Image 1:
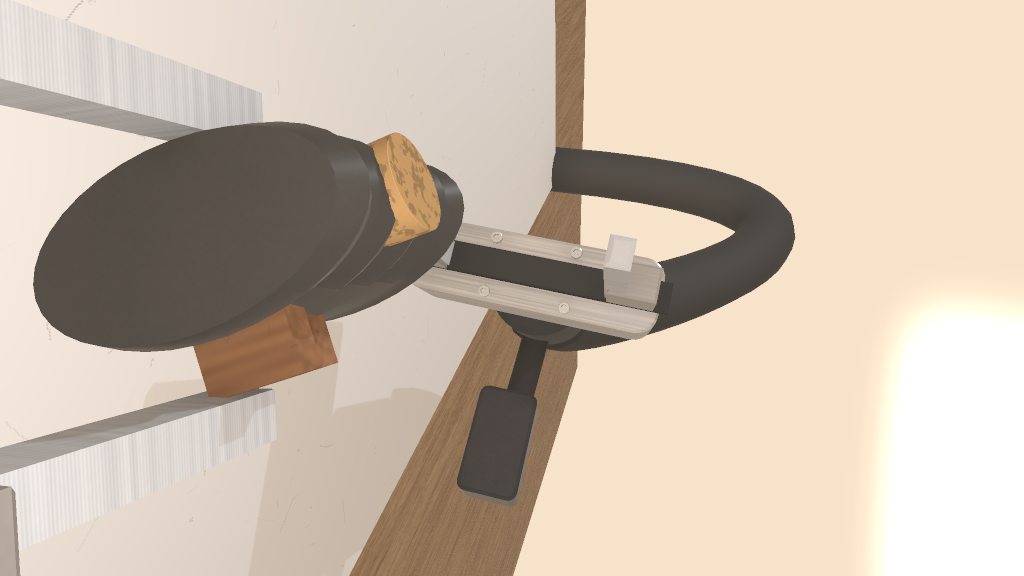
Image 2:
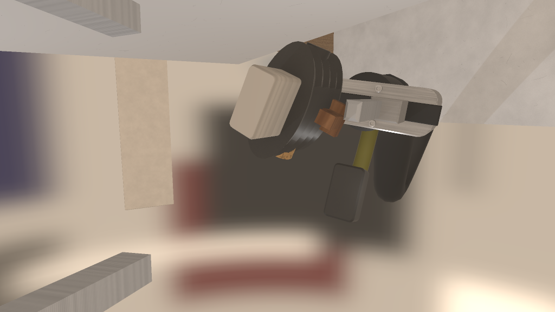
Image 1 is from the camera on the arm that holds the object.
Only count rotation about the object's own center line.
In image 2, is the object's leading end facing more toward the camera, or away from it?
Toward
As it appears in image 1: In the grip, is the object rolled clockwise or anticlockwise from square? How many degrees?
Anticlockwise, 17°
